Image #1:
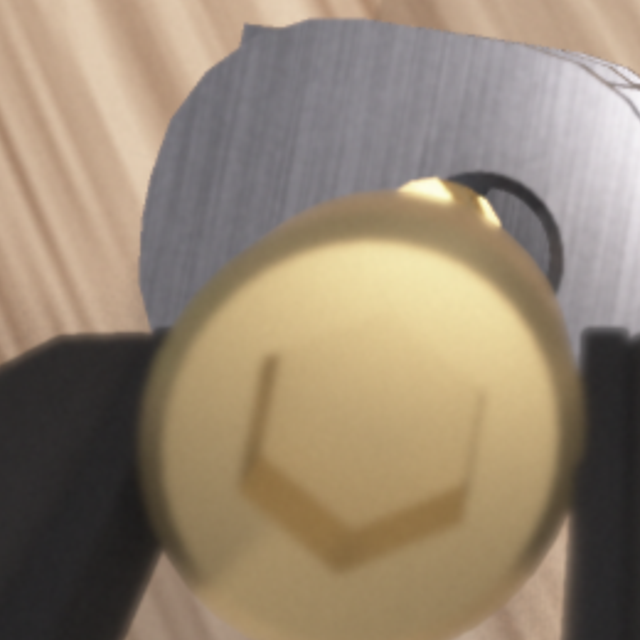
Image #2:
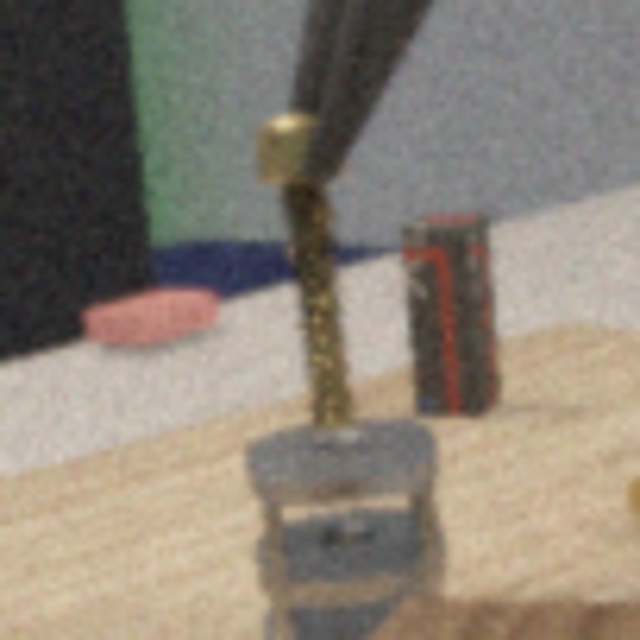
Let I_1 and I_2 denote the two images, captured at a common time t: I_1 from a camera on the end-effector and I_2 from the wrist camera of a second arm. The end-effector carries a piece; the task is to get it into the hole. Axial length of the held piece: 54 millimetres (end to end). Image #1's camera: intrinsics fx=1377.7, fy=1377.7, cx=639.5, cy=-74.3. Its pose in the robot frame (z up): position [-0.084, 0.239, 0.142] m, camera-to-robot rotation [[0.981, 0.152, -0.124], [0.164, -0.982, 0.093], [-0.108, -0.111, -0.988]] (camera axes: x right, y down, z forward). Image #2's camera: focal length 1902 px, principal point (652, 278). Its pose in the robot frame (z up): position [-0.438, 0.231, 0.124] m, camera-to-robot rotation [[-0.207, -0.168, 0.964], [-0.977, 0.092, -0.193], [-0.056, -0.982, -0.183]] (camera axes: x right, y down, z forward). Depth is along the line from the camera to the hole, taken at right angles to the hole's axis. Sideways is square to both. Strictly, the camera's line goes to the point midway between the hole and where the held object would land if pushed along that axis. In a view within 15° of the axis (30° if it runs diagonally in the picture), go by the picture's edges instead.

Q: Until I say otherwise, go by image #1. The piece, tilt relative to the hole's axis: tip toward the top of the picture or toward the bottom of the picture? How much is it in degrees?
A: Up, 6 deg
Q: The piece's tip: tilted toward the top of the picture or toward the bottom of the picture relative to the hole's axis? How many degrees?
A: Up, 6 deg
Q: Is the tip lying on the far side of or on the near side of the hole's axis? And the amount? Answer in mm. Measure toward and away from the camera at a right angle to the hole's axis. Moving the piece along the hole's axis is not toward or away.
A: Far side, 1.9 mm
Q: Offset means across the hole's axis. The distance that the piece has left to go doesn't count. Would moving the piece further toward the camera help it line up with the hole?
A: Yes
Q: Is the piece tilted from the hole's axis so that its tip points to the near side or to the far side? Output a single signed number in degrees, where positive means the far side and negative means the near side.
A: 11
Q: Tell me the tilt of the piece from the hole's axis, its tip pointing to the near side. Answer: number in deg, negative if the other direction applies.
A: -11
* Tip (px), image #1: (434, 246)
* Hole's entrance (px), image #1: (479, 258)
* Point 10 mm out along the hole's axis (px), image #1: (446, 277)
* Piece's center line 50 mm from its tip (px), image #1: (372, 413)
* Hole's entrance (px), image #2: (339, 439)
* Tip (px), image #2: (334, 429)
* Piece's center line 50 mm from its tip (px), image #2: (299, 144)
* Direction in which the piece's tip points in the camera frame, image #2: [0.13, 0.99, -0.01]
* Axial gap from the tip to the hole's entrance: 2.7 mm
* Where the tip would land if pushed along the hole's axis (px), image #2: (336, 444)
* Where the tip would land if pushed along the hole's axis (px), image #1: (443, 242)
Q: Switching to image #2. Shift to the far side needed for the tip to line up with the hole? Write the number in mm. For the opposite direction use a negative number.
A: 2.9
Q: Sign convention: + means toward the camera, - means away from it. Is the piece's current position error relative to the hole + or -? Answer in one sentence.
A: The error is +.
